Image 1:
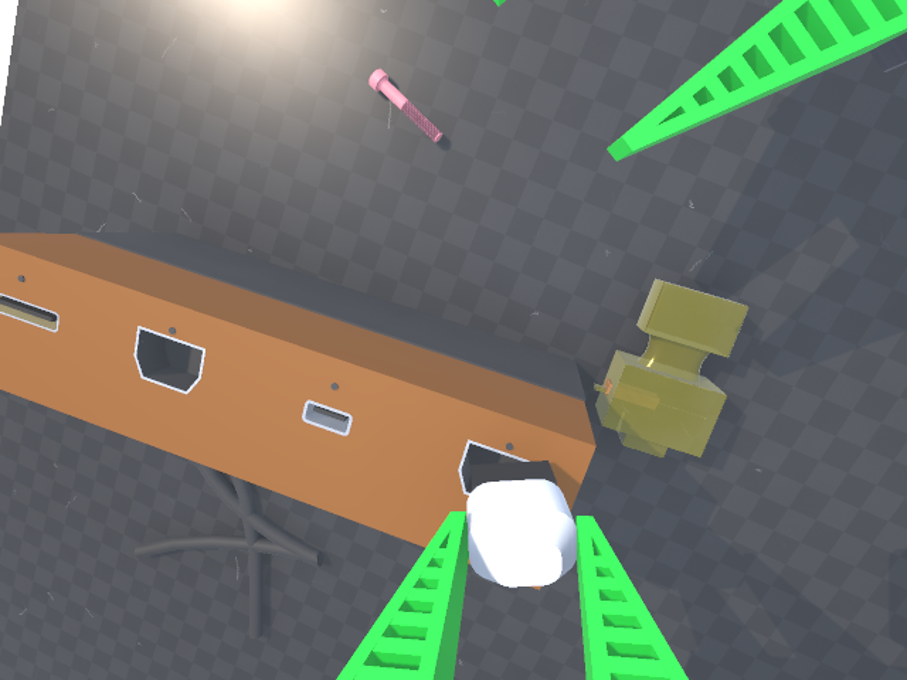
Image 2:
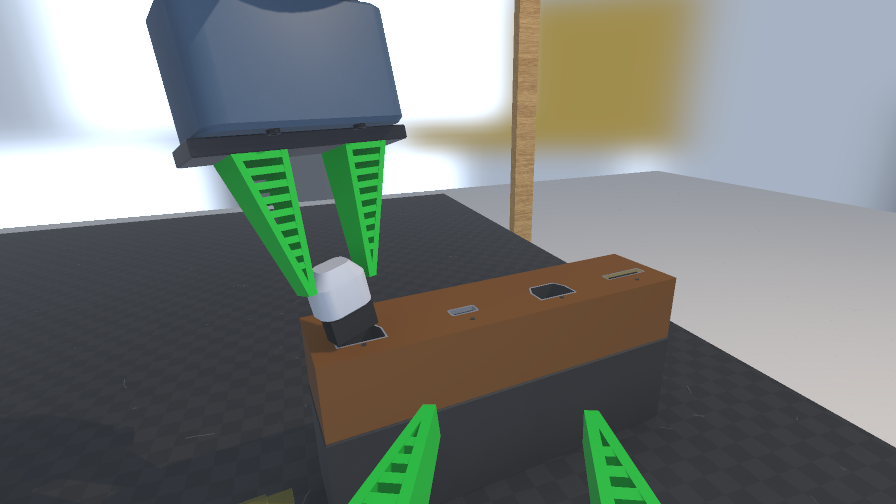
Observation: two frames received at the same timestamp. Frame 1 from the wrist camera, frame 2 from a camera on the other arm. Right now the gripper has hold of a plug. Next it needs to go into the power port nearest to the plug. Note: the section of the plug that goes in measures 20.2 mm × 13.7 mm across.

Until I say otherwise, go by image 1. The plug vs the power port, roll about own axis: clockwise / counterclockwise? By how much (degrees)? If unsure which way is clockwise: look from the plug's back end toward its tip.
20° counterclockwise

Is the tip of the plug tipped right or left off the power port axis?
left

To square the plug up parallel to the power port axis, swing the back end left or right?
left

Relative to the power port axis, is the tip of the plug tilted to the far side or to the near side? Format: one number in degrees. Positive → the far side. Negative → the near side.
-1
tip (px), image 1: (510, 486)
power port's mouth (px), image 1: (498, 478)
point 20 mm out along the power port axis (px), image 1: (491, 518)
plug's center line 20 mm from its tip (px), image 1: (520, 532)
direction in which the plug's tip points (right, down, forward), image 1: [0.00, -0.23, 0.97]
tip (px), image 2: (350, 329)
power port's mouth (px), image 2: (358, 334)
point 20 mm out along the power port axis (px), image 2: (354, 291)
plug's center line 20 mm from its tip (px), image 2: (337, 288)
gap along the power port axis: 0.4 cm
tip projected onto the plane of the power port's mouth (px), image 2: (351, 337)
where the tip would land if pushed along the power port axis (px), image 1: (511, 479)
